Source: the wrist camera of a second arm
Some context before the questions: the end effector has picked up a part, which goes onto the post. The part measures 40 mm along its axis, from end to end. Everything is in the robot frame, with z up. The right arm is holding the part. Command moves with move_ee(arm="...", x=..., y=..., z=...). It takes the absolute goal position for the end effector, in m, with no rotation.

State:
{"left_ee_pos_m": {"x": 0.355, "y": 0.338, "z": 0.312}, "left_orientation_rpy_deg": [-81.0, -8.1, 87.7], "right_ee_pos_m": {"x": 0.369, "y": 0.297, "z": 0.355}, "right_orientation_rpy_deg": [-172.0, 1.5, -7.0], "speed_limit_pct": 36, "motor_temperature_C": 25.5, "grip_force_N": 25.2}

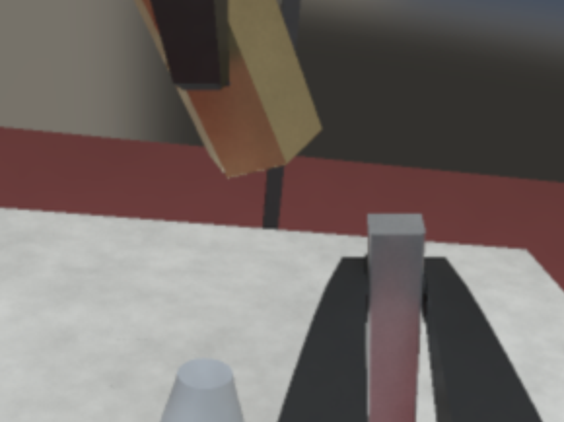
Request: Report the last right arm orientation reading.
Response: [-172.0, 1.5, -7.0]
